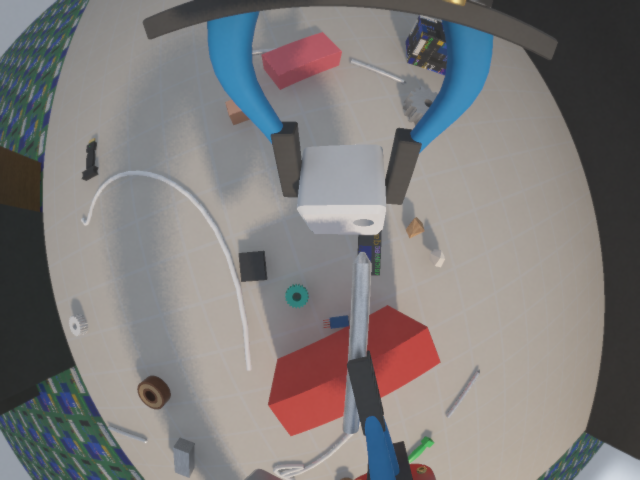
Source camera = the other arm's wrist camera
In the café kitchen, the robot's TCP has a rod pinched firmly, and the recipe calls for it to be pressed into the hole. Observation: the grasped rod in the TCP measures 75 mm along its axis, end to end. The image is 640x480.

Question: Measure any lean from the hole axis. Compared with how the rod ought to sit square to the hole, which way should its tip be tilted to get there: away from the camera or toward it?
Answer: Away from the camera
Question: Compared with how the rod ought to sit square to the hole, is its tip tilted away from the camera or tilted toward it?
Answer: Toward it
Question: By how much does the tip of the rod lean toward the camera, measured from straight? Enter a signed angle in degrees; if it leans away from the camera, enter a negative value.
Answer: 11°
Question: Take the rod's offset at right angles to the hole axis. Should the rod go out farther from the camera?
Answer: No
